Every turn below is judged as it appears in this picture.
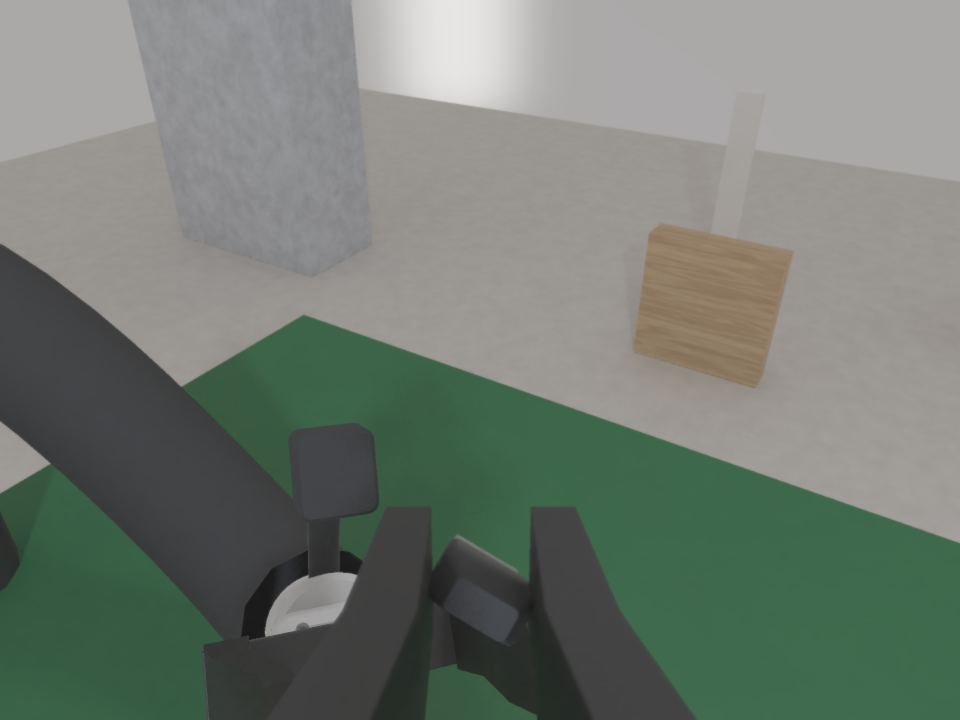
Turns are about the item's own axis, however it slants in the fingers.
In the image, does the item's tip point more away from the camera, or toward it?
away
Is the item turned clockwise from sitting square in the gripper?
yes
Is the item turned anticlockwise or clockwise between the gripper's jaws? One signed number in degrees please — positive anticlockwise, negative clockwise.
-30
